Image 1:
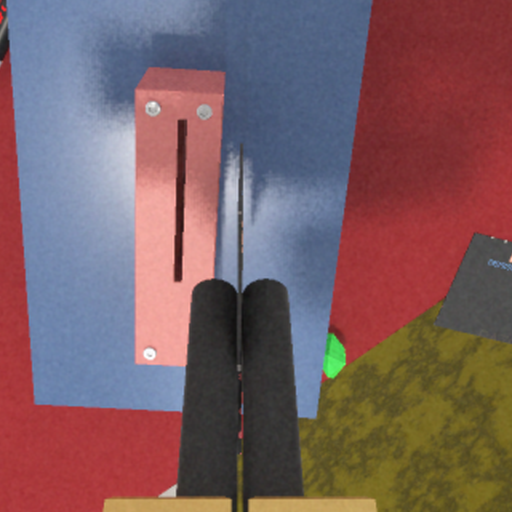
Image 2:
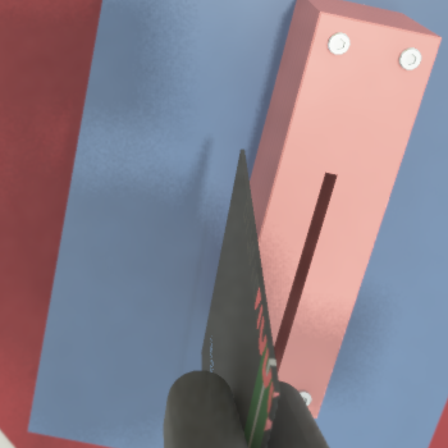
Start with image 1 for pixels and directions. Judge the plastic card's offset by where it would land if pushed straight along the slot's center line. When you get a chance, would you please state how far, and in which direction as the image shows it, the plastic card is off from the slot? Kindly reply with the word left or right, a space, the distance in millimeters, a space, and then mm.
right 20.3 mm

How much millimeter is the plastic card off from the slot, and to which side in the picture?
20.3 mm to the right

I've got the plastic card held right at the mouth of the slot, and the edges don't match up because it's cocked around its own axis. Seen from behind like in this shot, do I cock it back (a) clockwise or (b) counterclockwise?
a

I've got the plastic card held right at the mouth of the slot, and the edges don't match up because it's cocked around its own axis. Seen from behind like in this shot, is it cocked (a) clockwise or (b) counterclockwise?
b

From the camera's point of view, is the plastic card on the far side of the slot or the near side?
The far side

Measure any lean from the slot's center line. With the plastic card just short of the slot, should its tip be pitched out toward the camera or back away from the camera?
Out toward the camera

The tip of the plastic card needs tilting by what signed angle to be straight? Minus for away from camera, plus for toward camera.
+5°
